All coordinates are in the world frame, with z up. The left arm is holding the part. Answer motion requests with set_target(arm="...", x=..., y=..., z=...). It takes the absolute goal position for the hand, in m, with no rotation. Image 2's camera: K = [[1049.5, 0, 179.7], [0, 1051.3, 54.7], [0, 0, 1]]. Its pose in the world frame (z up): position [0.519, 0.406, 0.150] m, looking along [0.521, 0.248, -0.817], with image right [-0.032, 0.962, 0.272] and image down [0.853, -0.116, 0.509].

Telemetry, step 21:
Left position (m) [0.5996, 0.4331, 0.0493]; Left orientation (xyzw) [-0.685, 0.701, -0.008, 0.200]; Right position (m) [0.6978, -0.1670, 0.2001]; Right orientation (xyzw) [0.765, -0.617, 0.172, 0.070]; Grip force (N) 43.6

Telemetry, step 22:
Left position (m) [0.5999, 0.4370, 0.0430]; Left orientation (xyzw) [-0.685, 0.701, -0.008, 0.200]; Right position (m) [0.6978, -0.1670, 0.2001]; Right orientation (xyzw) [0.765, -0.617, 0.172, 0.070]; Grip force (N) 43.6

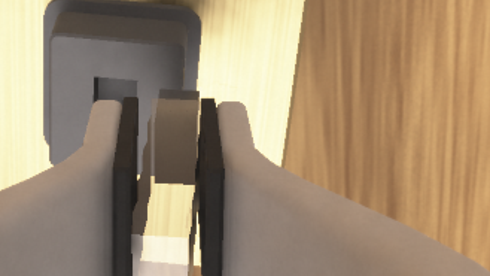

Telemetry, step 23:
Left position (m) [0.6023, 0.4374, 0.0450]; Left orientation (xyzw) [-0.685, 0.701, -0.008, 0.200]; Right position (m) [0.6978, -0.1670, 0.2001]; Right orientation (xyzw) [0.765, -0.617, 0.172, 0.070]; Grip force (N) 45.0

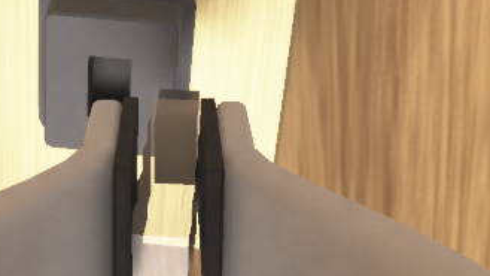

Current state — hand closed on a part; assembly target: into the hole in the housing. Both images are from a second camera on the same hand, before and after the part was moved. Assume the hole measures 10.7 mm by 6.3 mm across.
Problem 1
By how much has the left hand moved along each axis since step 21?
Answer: [0.0027, 0.0043, -0.0043]

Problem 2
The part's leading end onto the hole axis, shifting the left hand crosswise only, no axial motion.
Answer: set_target(arm="left", x=0.6033, y=0.4271, z=0.0413)

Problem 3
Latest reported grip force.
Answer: 45.0 N
